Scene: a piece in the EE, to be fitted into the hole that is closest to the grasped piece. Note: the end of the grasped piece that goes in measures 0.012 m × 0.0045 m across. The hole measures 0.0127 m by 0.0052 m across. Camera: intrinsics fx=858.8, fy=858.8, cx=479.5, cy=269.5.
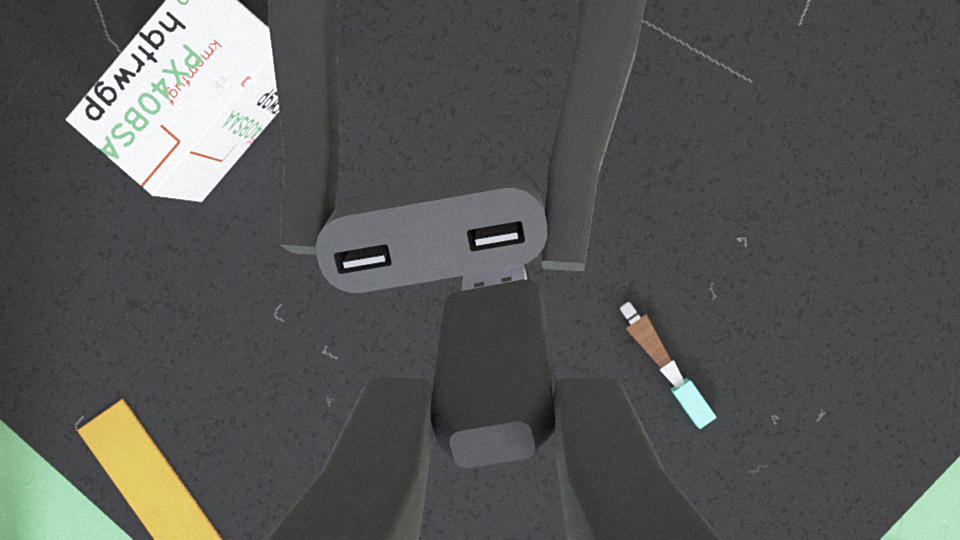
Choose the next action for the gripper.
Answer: Tilt the piece's rear end 6 deg toward the viewer, pivoting on its tip. Then push it straight in.
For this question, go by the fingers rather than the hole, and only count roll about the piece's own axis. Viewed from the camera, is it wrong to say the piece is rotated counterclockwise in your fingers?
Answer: No
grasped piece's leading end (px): (495, 279)
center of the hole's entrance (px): (495, 236)
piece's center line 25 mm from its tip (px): (494, 344)
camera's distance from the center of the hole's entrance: 19.4 cm
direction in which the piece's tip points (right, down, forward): [0.02, -0.42, 0.91]
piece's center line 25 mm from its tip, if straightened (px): (496, 330)
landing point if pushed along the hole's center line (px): (495, 236)
